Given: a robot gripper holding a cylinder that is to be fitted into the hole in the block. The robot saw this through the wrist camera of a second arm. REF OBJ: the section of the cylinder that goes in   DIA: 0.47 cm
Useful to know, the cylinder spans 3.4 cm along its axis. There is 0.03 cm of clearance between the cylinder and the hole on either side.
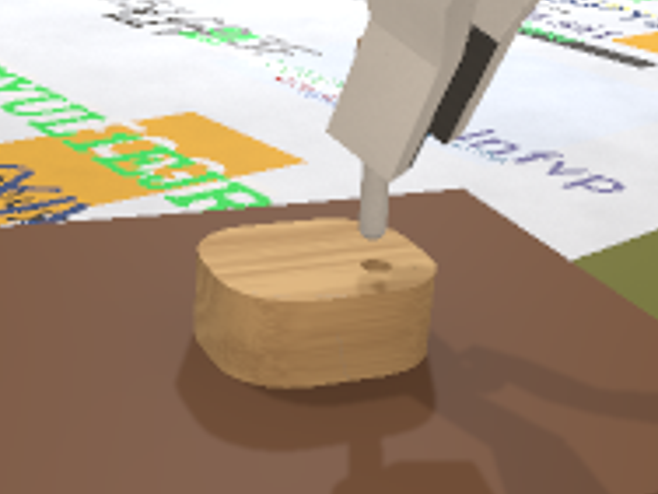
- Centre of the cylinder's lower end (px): (372, 239)
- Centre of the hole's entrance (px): (376, 265)
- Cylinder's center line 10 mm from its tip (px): (375, 181)
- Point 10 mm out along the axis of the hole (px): (381, 210)
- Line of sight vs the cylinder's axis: 81 degrees
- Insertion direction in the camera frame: [-0.05, 0.97, 0.23]
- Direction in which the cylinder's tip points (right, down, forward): [-0.05, 1.00, 0.02]
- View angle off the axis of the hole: 67 degrees
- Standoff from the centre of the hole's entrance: 4 mm
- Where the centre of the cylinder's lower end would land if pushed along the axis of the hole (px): (369, 263)
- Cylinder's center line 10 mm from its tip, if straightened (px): (377, 184)

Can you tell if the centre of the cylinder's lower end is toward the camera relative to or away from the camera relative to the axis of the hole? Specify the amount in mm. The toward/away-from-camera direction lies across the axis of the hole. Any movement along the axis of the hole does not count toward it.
Away, 1 mm

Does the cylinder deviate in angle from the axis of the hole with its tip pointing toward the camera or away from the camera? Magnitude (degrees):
Hard to tell from this view: probably between 22 degrees toward and 10 degrees away. A closer look or another angle would help.
